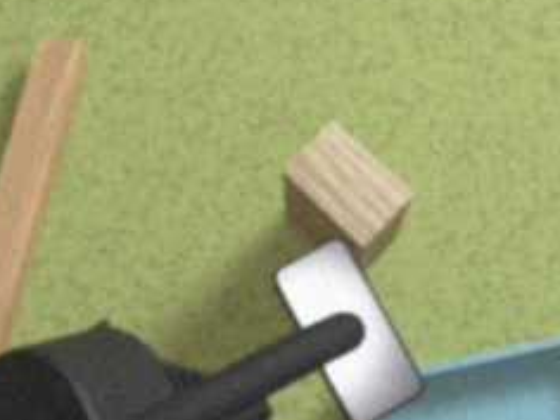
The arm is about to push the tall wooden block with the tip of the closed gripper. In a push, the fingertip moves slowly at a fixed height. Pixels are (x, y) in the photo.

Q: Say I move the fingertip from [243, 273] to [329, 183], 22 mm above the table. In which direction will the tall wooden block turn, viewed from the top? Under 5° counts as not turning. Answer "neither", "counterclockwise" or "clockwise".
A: clockwise
